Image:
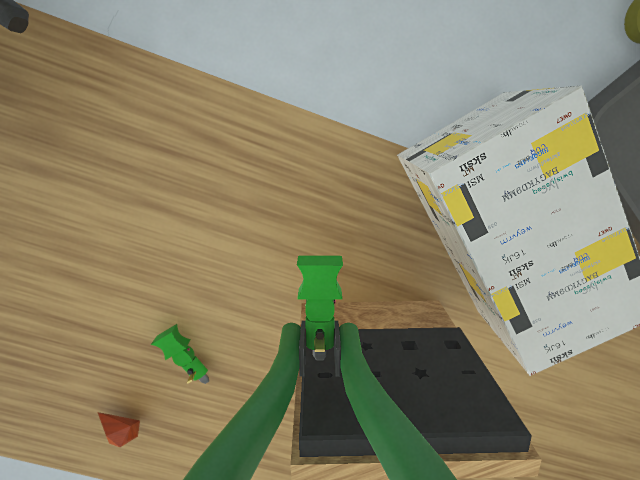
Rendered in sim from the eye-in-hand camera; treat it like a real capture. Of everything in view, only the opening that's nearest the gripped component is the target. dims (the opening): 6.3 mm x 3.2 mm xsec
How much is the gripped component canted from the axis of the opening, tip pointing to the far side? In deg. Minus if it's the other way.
-1
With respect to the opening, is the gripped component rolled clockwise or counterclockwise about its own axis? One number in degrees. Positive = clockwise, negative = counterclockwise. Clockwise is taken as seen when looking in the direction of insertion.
1
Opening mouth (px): [324, 375]
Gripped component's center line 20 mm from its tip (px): [320, 315]
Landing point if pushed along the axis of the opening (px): [320, 377]
